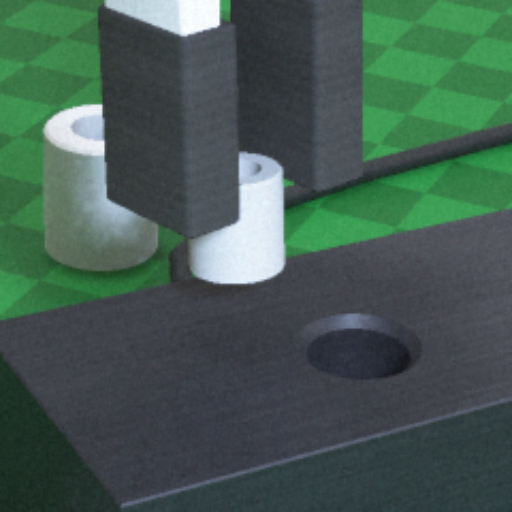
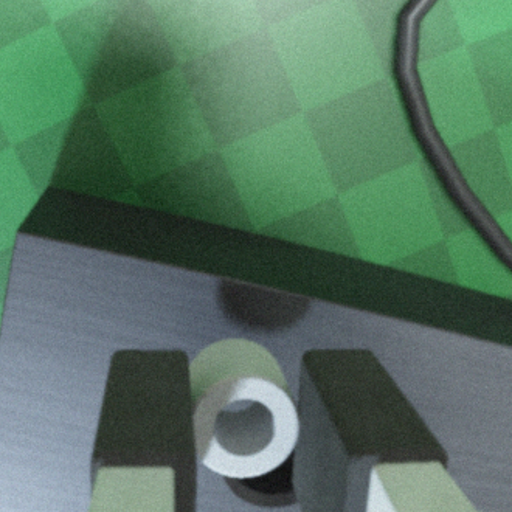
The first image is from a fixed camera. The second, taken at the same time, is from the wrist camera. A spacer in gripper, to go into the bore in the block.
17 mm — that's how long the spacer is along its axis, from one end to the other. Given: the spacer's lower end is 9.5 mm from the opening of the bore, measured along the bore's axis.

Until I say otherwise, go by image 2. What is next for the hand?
Swing the spacer's back end 2° left and 6° away from the camera, pivoting on its leading end. Shift the spacer 4.7 mm right and 21.6 mm away from the camera. Then push it straight in.
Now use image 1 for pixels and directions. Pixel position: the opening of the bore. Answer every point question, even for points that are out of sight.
(359, 345)
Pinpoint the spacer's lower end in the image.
(237, 264)
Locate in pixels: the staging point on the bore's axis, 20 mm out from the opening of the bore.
(366, 237)
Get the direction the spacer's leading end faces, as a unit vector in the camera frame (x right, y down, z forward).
[-0.01, 0.93, 0.37]
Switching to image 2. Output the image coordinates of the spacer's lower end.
(233, 385)
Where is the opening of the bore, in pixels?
(277, 461)
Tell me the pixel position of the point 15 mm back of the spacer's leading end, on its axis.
(243, 423)
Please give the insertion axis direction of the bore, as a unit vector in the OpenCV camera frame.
[0.00, -0.38, 0.92]
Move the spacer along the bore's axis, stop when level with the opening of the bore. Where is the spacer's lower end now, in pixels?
(229, 361)
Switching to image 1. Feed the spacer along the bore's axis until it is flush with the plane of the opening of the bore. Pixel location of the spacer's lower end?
(234, 314)
